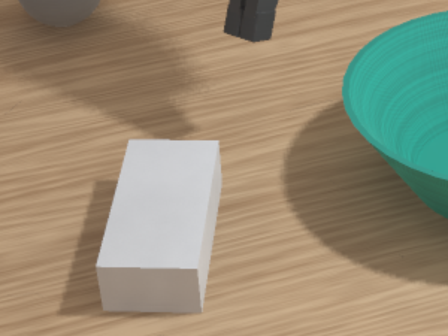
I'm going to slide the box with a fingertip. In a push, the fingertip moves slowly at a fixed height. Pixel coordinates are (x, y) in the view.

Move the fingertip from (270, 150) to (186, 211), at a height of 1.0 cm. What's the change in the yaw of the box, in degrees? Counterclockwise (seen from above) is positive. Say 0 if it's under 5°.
23
